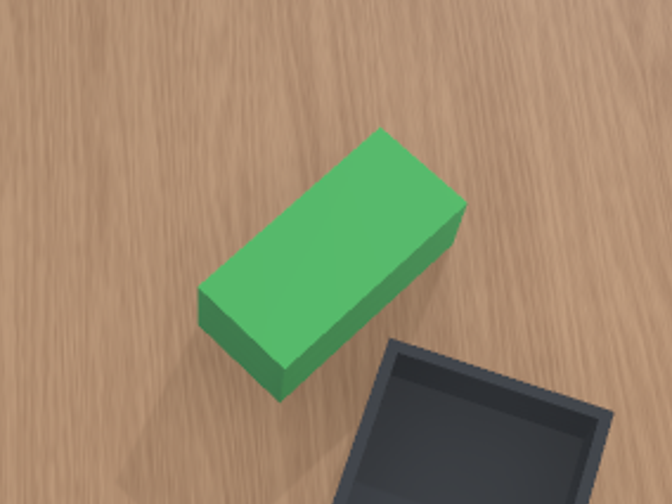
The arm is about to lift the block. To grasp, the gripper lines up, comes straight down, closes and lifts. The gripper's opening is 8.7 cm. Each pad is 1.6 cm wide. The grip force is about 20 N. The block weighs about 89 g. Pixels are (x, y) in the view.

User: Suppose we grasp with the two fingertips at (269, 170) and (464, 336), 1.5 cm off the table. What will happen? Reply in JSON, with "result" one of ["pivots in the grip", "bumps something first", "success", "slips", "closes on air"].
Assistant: {"result": "success"}
